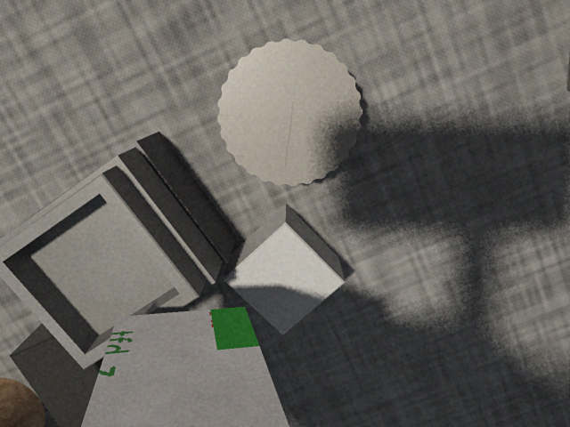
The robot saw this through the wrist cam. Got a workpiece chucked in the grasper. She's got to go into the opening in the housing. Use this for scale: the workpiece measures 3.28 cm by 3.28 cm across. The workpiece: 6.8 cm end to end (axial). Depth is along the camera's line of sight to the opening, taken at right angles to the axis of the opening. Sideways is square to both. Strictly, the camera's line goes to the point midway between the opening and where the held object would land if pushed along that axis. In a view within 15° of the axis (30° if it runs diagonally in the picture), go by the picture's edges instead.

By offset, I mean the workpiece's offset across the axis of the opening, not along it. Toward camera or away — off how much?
5.9 mm away from the camera.
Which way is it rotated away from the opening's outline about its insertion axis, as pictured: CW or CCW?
CW
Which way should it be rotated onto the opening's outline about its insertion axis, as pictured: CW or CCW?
CCW
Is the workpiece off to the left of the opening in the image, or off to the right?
It's off to the right.
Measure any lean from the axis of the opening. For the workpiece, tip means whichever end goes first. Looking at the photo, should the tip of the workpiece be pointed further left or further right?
It should be pointed further right.
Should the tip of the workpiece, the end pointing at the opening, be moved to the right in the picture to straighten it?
Yes
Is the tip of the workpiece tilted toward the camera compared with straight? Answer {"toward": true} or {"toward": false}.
{"toward": false}
